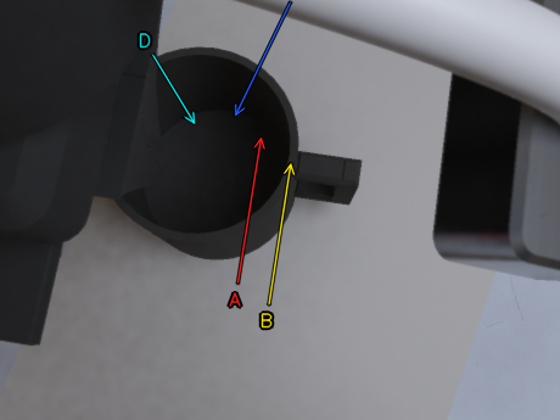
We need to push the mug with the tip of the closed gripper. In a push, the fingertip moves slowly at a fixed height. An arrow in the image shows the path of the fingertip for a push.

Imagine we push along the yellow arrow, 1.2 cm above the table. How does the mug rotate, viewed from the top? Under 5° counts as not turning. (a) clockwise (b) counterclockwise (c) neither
b

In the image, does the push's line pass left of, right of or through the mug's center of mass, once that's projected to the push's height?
Right of it

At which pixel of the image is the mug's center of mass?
(223, 169)

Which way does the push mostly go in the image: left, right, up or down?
up
